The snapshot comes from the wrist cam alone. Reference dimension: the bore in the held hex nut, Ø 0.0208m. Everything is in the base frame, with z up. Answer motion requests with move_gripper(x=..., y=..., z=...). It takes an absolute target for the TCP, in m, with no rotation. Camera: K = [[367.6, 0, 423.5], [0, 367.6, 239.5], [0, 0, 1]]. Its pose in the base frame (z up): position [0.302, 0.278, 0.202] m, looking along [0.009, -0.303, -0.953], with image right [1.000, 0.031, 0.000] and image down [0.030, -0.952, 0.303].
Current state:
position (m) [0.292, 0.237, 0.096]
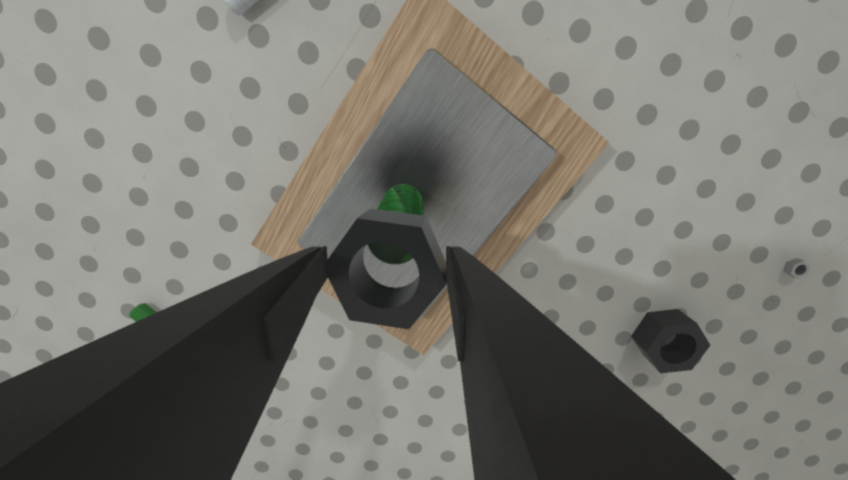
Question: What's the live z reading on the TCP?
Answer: 0.096
